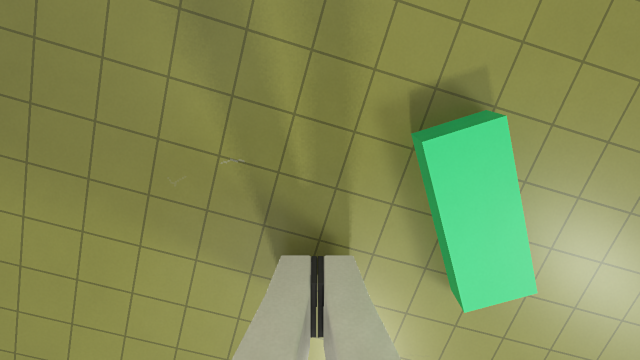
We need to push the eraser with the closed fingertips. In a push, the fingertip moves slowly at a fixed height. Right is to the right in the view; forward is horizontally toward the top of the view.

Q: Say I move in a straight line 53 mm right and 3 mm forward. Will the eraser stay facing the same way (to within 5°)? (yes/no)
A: no

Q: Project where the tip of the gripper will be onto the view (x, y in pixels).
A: [493, 270]

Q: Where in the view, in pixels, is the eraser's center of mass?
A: [474, 214]

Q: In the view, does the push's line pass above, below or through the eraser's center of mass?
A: Below it

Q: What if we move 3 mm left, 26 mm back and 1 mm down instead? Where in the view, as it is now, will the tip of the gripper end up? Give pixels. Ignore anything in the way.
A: [308, 347]

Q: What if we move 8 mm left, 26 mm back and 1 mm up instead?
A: [291, 352]

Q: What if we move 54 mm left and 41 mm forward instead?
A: [115, 147]

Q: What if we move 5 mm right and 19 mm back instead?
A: [333, 332]

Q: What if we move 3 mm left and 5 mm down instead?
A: [307, 271]
